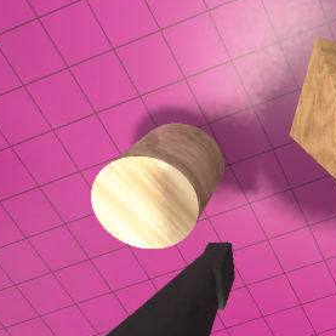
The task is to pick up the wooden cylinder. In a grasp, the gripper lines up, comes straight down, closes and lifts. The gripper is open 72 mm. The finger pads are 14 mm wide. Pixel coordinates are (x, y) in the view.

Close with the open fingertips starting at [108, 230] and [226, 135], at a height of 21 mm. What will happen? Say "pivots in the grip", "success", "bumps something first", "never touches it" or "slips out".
success
